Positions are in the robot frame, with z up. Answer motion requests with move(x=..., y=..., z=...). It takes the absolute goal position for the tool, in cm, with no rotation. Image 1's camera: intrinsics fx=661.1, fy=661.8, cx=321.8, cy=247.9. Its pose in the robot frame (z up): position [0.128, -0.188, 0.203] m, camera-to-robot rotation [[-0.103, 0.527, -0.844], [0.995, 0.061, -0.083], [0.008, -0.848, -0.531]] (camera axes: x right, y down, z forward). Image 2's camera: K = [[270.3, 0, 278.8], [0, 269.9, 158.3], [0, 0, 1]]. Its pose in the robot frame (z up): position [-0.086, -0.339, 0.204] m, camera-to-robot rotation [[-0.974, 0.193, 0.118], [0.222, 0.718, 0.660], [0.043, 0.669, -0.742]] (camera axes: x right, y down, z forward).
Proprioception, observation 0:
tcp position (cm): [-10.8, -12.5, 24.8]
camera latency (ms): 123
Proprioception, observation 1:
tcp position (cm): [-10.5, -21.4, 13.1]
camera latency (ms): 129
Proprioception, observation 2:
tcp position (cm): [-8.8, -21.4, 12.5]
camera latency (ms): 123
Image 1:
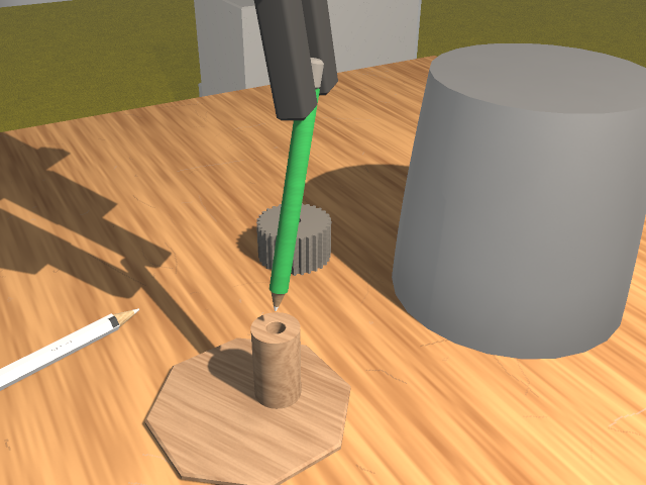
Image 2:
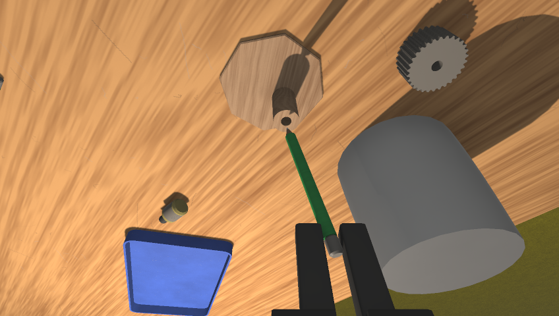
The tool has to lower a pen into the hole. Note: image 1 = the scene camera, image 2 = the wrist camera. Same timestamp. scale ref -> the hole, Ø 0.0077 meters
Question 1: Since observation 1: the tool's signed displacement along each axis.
[1.7, 0.0, -0.6]
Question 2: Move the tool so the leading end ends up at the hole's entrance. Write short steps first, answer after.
Now at [-8.8, -21.4, 12.5]
Move by [0.0, 0.0, -0.8]
x: -8.8 + 0.0 = -8.8
y: -21.4 + 0.0 = -21.4
z: 12.5 - 0.8 = 11.7
So: move(x=-8.8, y=-21.4, z=11.7)
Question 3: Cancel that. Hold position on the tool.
move(x=-8.8, y=-21.4, z=12.5)
